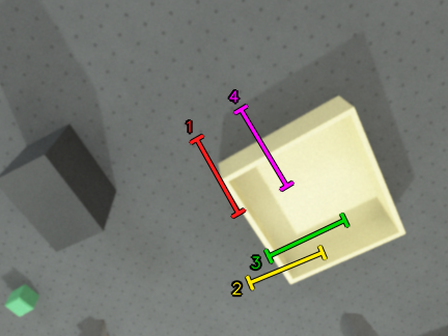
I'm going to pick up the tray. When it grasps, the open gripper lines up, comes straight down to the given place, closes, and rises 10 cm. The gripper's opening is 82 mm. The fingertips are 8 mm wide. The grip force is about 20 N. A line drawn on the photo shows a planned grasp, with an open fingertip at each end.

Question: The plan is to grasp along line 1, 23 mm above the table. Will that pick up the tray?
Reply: No.
